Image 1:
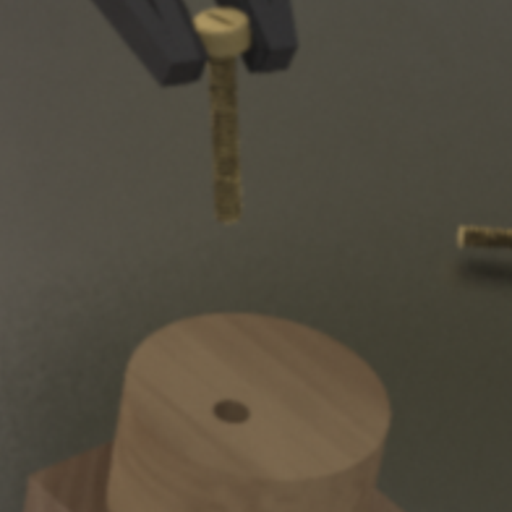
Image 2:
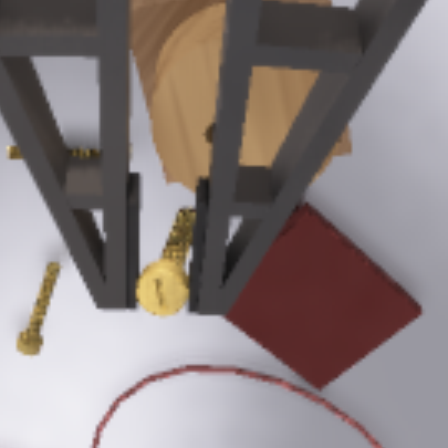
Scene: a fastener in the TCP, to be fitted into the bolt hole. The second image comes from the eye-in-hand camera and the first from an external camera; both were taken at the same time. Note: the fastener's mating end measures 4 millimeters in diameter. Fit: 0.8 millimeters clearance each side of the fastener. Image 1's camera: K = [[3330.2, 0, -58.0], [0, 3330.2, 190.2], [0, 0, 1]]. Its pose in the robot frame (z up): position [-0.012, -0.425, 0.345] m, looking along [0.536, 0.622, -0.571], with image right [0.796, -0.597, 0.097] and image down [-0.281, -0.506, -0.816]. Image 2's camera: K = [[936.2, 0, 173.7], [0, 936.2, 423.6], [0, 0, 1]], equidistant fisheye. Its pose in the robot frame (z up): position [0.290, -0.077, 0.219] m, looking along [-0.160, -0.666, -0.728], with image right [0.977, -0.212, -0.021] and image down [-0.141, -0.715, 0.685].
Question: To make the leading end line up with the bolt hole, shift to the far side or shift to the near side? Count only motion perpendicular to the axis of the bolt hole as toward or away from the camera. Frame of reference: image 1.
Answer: far side
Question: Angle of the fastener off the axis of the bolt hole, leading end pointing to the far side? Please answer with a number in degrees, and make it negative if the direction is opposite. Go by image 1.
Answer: -4
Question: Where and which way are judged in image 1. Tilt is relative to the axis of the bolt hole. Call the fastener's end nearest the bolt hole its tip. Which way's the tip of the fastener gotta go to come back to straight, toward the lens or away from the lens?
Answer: Away
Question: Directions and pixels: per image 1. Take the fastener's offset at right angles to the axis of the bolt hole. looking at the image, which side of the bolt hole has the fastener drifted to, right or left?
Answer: left
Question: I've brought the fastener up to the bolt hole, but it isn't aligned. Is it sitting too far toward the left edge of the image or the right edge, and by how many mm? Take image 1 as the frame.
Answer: The left edge, 5.5 mm
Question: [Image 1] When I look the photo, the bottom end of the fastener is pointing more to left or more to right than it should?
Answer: right
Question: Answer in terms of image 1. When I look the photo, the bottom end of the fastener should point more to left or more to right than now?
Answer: left
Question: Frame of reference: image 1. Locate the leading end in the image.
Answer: [228, 216]
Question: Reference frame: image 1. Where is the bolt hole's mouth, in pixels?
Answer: [231, 411]
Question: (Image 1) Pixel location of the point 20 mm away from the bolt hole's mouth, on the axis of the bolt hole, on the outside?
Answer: [251, 304]
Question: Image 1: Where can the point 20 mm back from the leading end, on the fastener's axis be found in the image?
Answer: [223, 91]
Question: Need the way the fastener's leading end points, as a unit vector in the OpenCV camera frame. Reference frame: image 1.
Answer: [0.08, 0.87, 0.49]
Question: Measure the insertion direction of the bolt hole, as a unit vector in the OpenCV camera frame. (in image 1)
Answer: [-0.10, 0.82, 0.57]
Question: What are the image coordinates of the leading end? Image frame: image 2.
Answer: [187, 216]
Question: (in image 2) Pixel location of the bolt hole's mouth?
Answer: [218, 134]
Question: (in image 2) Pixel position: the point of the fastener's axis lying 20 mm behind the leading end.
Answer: [171, 263]
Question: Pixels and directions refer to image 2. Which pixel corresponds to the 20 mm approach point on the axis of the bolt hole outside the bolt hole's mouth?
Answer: [220, 179]
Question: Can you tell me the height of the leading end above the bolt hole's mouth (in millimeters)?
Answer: 36.0
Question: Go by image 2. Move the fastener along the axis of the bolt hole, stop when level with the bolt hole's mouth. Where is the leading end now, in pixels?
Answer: [189, 129]
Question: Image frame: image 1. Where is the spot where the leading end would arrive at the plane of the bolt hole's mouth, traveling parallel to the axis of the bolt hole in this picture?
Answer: [192, 415]
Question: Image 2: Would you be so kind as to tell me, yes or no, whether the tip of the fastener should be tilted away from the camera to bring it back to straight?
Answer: No
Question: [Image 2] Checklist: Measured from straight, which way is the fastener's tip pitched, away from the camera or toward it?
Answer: The tip is pitched 9° away from the camera.
